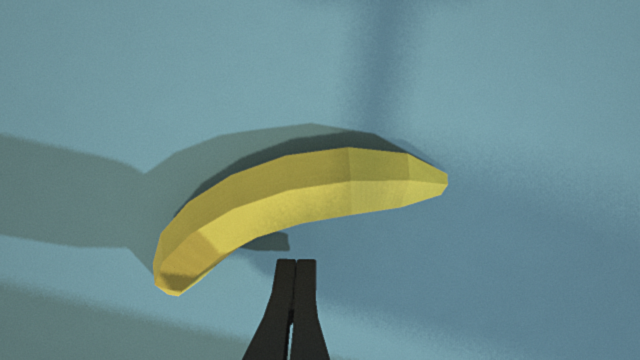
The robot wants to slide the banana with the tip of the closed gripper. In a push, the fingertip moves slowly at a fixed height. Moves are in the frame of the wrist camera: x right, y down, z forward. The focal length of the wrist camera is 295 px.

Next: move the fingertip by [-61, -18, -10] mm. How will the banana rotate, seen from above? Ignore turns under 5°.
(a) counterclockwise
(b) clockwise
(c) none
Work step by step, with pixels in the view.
The push goes from [297, 266] to [139, 228].
In the view, it goes mostly left.
The center of mass is at [262, 215].
The push's line passes below the center of mass.
Pushing left, below the center of mass, turns it clockwise.
Answer: b

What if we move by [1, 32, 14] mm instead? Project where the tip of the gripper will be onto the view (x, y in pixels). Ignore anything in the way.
[300, 324]
